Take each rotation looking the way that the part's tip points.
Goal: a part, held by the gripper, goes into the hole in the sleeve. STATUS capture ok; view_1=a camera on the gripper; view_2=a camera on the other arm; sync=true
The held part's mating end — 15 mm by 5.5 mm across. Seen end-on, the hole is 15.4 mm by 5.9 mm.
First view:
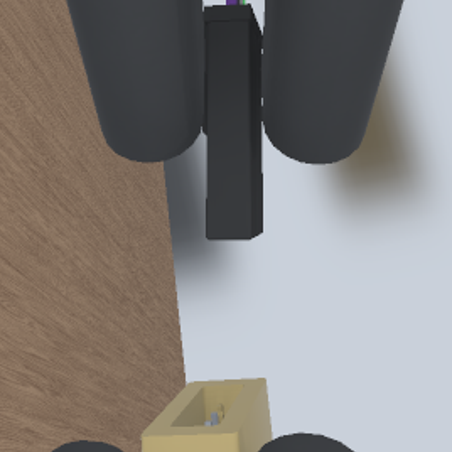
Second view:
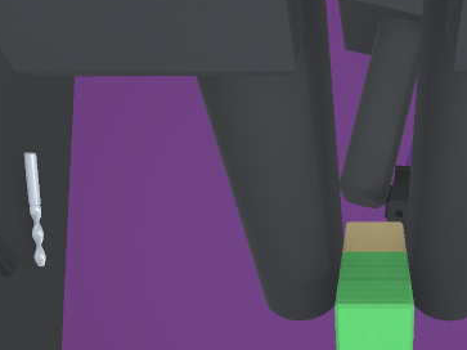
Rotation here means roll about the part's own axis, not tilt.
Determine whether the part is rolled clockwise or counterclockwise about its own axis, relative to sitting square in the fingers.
Clockwise
